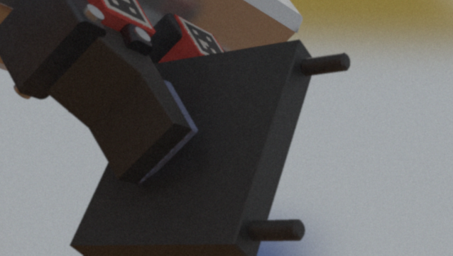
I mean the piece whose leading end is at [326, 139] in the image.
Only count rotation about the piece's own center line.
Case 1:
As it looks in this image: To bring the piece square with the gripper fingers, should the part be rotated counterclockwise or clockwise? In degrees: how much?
Counterclockwise, 23 degrees

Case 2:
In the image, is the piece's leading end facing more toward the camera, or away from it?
Toward

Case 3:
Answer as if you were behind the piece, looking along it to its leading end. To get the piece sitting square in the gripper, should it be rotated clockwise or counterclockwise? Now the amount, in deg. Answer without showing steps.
Clockwise, 23 degrees

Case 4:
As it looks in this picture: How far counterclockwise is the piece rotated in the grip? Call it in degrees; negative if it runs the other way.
-23

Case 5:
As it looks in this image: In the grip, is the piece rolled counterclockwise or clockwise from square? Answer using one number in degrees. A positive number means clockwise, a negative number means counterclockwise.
+23
